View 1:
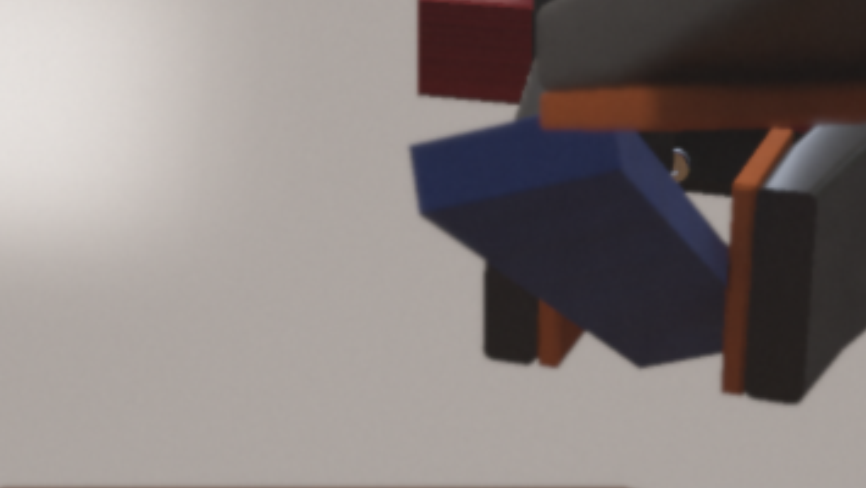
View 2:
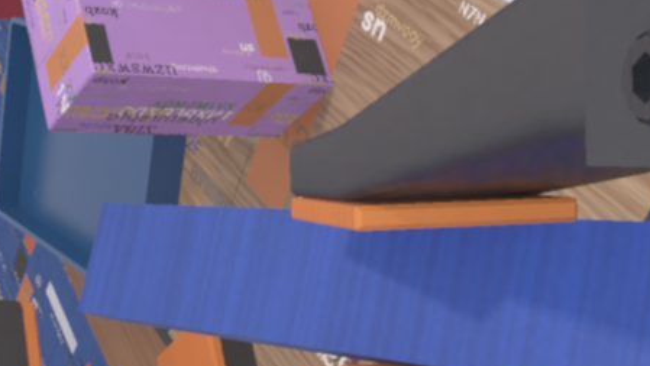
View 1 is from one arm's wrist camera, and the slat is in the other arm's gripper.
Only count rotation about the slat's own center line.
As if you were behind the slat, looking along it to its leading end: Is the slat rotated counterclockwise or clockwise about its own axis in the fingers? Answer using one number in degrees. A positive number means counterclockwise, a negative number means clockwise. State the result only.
-19
